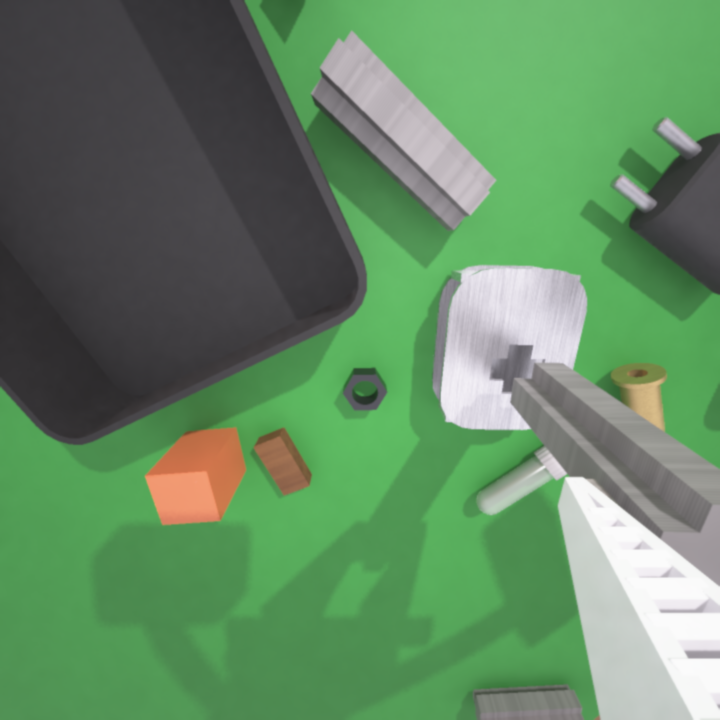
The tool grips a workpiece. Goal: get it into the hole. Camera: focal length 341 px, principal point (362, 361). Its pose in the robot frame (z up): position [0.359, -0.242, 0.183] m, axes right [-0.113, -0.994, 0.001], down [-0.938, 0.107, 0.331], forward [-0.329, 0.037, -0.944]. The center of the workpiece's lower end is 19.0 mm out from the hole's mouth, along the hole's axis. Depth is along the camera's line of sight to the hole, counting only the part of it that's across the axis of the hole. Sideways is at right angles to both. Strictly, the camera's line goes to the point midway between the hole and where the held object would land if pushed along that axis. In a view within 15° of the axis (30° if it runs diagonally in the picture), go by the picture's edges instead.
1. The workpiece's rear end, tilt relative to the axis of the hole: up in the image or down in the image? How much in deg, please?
down, 2°
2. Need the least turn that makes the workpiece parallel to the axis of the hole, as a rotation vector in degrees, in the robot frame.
[2, 1, 0]
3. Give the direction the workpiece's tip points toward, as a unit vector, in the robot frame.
[0.01, -0.04, -1.00]
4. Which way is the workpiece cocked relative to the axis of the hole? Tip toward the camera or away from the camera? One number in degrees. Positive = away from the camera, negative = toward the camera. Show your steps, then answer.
If it were straight, the workpiece would be seen about 36° from end-on
It's seen about 35° from end-on
Its rear end leans 36 - 35 = 1° toward the camera, so its tip points away from the camera
Final answer: 1
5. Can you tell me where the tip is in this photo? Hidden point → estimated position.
(542, 391)
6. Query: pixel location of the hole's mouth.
(517, 370)
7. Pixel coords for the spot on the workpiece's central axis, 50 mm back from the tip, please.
(667, 507)
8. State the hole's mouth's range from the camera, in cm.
14.0 cm
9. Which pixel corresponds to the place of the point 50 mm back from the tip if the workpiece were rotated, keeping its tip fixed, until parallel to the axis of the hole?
(680, 504)
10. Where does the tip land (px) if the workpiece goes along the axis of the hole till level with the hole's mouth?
(517, 370)
